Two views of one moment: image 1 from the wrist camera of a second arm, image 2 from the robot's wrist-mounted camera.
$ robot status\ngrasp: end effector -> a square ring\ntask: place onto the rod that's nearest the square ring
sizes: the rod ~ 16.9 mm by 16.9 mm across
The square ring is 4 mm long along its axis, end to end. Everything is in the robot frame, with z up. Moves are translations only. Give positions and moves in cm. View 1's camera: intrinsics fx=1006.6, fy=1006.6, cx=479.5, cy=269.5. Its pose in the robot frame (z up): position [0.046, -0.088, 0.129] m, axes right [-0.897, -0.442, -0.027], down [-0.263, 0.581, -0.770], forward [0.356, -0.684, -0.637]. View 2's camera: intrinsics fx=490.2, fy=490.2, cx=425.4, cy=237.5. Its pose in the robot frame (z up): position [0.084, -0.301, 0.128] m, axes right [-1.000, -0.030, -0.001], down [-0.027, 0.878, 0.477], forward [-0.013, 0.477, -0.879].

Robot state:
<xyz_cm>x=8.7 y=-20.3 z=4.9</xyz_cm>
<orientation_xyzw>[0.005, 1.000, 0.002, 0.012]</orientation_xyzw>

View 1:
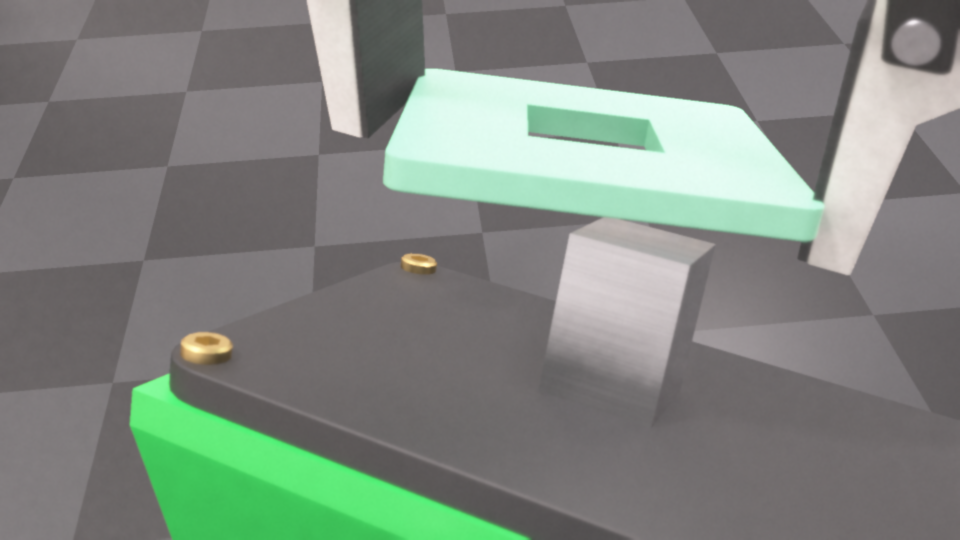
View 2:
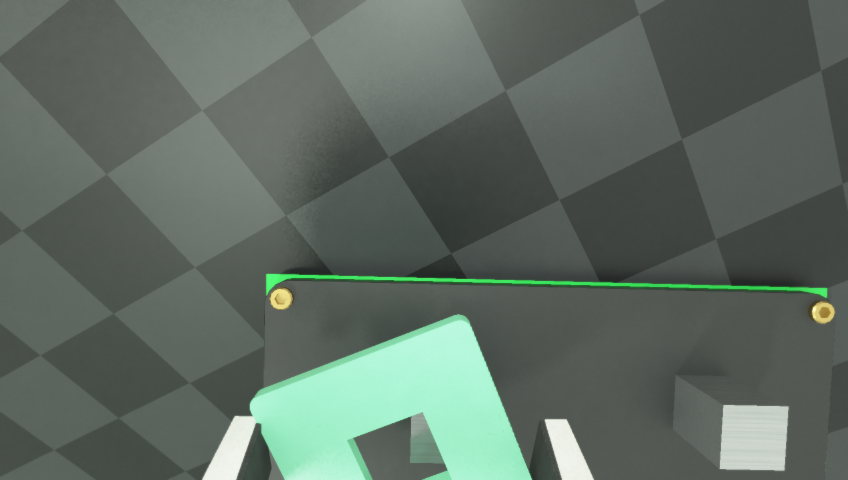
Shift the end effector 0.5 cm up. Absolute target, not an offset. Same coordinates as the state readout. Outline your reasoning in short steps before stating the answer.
Now at x=8.7 y=-20.3 z=4.9
Move by x=0.0 y=0.0 z=0.5
x: 8.7 + 0.0 = 8.7
y: -20.3 + 0.0 = -20.3
z: 4.9 + 0.5 = 5.4
So: x=8.7 y=-20.3 z=5.4

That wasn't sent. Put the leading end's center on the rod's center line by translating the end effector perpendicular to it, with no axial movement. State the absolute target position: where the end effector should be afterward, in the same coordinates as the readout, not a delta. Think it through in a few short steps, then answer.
Now at x=8.7 y=-20.3 z=4.9
Move by x=-1.1 y=0.0 z=0.0
x: 8.7 - 1.1 = 7.6
y: -20.3 + 0.0 = -20.3
z: 4.9 + 0.0 = 4.9
So: x=7.6 y=-20.3 z=4.9
